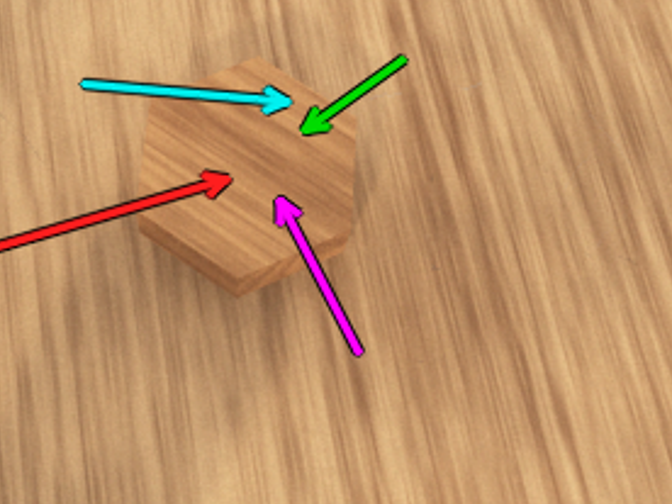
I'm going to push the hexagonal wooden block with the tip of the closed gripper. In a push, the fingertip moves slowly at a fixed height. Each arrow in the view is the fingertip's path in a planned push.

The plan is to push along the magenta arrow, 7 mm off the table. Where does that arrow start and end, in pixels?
From (358, 351) to (280, 200)

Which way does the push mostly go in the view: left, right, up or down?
up

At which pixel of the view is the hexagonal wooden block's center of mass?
(247, 175)

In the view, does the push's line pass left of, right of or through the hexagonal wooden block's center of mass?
Right of it

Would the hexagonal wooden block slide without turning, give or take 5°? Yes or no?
No
